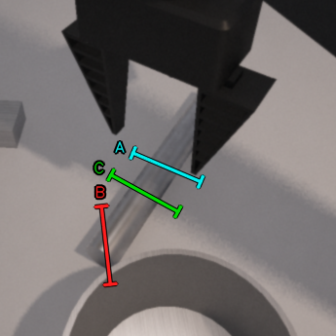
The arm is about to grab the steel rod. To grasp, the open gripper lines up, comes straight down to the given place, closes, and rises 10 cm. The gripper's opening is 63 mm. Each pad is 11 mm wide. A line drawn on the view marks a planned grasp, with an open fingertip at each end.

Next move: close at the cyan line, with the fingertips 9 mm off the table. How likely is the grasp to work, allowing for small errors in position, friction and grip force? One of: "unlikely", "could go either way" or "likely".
likely
